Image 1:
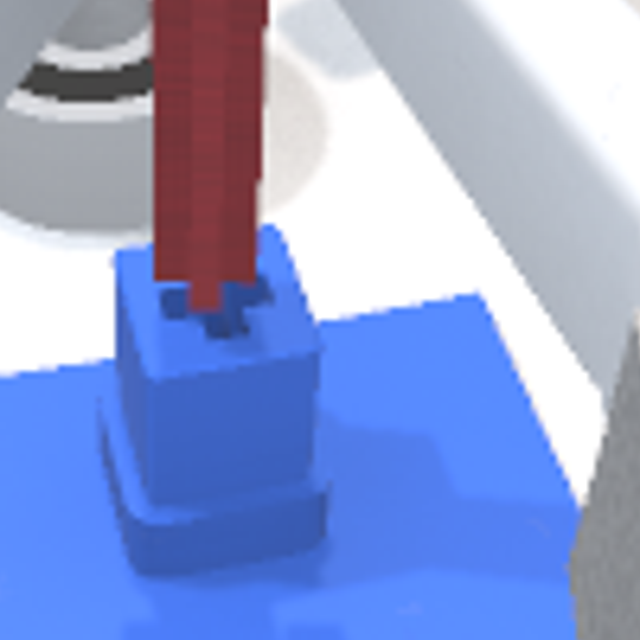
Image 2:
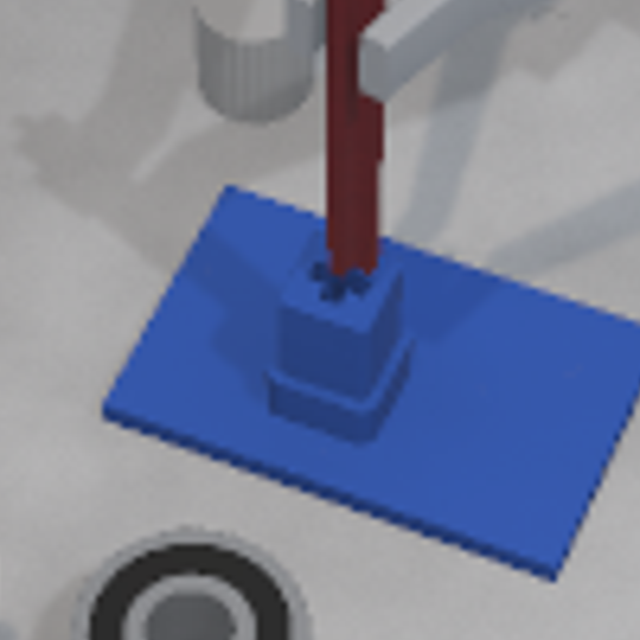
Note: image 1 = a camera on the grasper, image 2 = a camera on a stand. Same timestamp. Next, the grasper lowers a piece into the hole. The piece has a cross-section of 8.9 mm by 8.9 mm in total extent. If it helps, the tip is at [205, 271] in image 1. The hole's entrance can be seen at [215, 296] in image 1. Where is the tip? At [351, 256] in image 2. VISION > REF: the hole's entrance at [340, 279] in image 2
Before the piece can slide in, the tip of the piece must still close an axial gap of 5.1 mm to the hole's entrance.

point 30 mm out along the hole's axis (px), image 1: [221, 49]
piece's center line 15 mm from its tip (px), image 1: [207, 150]
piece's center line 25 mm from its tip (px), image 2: [354, 158]
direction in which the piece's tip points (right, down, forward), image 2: [0.03, 0.55, 0.83]
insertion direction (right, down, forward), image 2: [0.03, 0.55, 0.83]
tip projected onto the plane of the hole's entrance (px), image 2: [351, 276]
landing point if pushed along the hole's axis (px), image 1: [204, 309]
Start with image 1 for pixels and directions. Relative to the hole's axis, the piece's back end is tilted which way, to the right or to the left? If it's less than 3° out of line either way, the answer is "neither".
neither
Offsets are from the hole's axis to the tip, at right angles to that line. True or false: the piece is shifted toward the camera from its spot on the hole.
True
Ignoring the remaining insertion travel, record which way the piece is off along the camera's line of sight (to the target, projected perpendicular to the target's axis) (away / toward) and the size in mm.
Toward, 2 mm
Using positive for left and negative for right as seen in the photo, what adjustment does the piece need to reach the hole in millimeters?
-1 mm
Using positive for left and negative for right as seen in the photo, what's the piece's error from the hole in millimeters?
+1 mm
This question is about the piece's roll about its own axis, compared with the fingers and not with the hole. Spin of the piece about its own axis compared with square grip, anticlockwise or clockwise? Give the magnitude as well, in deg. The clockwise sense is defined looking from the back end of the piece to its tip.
0.0°
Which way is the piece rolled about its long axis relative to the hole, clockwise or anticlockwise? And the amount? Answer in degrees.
14.1° clockwise
